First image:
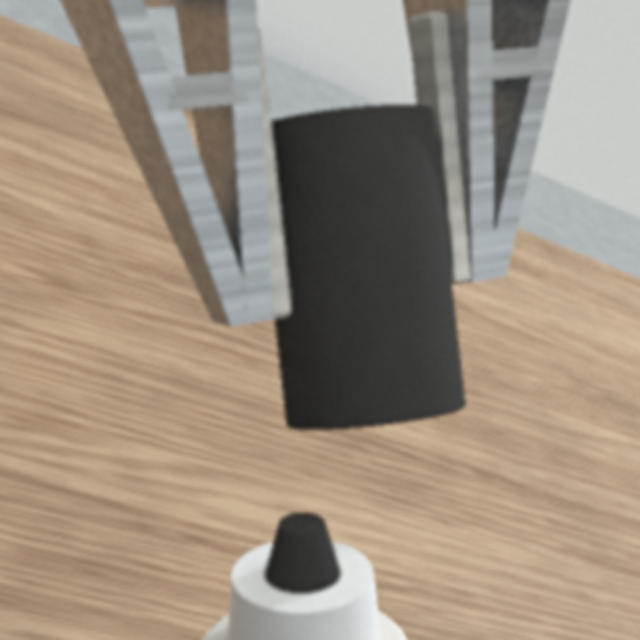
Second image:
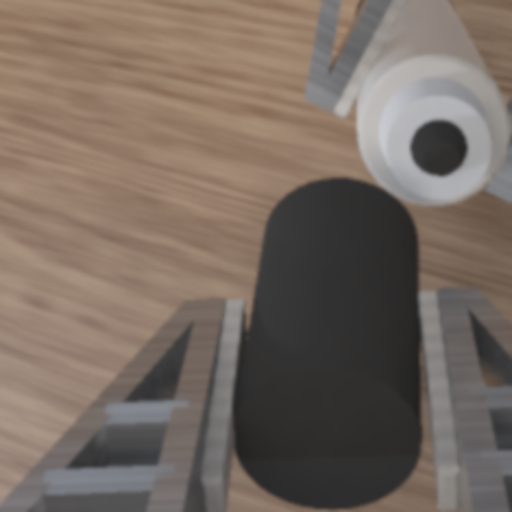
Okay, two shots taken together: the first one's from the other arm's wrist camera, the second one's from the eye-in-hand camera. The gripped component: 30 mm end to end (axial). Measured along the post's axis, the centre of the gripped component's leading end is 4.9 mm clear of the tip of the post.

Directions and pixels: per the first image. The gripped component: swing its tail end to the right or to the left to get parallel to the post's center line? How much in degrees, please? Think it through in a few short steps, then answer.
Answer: Leading end at (376, 416)
30 mm back along its center line: (342, 122)
If it were straight, that would be at (378, 124)
The difference has a component of 34.1 px to the left
At about 10.22 px/mm, that's 34.1 / 10.22 = 3.3 mm
Its tail end leans asin(3.3 / 30) = 6° that way, so its leading end points to the right
Answer: Right, 6°
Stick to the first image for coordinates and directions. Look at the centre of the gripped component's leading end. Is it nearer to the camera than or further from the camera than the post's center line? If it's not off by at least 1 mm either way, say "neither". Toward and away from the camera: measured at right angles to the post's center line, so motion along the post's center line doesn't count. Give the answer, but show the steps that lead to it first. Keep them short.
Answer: The first image: leading end at (376, 416), post at (302, 523)
The second image: leading end at (341, 240), post at (442, 159)
Let g be the gap along the axis, d the offset away from the first image's camera, and s the offset to the right in the first image
s ≈ 7.2 mm
In the first image it looks 10.4 mm out along the axis: 0.88 g + 0.48 d - 0.02 s = 10.4
In the second image it looks -14.1 mm across the axis (right is positive): -0.67 d - 0.74 s = -14.1
Solving: g = 4.8 mm, d = 13.1 mm
Answer: Further
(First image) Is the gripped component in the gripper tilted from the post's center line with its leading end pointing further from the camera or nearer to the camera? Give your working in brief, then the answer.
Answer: If it were straight, the gripped component would be seen about 66° from end-on
It's seen about 84° from end-on
Its tail end leans 84 - 66 = 18° further from the camera, so its leading end points nearer to the camera
Answer: Nearer
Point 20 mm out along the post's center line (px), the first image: (299, 320)
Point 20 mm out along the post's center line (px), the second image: (456, 210)
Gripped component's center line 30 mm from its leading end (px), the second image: (326, 438)
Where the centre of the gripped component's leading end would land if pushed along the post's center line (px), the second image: (341, 227)
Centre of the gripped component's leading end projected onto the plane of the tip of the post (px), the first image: (375, 460)
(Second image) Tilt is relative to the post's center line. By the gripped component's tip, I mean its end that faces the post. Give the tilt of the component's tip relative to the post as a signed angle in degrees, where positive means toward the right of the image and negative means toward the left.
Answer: +4°
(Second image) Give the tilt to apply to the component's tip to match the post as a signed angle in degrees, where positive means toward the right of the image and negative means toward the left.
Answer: -4°
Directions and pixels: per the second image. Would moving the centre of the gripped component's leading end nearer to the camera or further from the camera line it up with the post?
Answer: Nearer
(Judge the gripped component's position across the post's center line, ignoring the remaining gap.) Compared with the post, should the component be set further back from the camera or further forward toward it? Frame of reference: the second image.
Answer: Further forward
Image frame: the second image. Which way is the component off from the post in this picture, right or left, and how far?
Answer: Left, 13.2 mm
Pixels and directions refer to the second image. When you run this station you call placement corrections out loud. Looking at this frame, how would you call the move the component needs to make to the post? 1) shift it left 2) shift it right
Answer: 2
